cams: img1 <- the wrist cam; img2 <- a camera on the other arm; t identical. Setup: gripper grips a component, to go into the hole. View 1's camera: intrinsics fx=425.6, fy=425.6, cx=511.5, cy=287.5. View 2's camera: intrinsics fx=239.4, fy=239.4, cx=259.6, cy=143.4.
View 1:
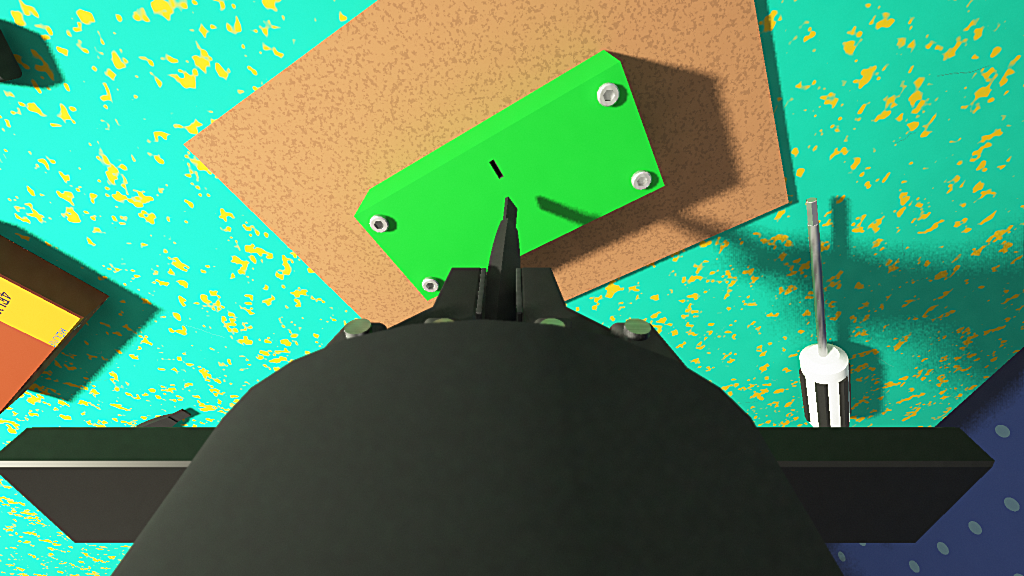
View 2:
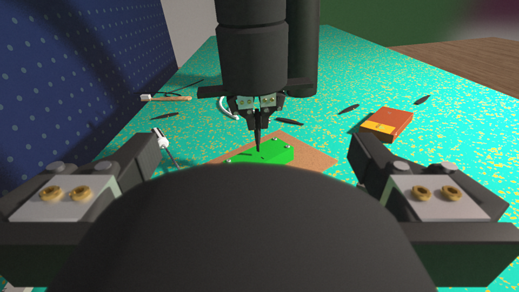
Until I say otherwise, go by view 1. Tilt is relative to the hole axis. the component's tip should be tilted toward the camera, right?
no
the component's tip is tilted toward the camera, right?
yes
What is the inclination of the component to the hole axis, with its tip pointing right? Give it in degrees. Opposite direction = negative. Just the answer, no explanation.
6
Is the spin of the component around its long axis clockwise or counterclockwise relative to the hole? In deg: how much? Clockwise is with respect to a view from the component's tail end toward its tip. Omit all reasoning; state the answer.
2° counterclockwise
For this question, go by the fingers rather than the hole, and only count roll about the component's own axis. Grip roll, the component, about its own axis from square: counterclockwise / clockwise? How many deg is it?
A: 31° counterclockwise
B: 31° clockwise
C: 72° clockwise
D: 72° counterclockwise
A
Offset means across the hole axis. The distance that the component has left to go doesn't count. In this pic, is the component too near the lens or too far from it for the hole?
Too far
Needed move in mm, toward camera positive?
8.1 mm
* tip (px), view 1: [511, 203]
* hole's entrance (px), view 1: [496, 169]
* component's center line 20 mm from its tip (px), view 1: [506, 254]
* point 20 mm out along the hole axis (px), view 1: [496, 199]
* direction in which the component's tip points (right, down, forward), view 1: [0.06, -0.78, 0.63]
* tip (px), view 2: [257, 151]
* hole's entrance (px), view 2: [262, 158]
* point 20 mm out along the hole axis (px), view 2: [261, 144]
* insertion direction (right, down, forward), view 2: [0.08, 0.84, 0.53]
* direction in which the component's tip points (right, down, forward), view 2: [0.02, 0.96, 0.29]
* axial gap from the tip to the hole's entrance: 5.0 mm
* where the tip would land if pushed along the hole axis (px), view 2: [258, 154]
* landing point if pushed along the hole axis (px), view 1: [510, 195]
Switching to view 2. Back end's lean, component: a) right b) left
a
